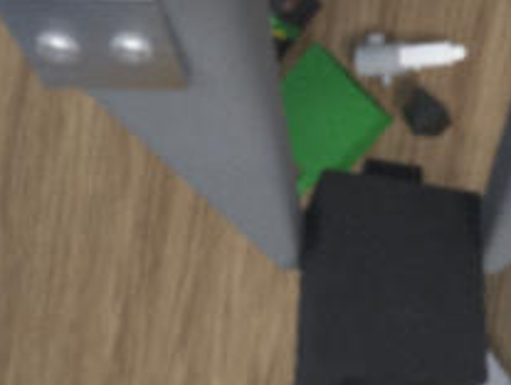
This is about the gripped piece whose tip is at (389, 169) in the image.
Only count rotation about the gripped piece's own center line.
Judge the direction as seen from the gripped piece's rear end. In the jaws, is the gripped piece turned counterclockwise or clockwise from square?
clockwise
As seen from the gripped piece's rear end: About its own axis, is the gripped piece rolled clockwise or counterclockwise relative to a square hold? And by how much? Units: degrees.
15° clockwise
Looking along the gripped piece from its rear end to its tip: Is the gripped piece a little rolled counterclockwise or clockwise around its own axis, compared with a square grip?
clockwise
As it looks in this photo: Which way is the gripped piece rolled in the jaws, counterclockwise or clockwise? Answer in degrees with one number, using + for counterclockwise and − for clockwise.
-15
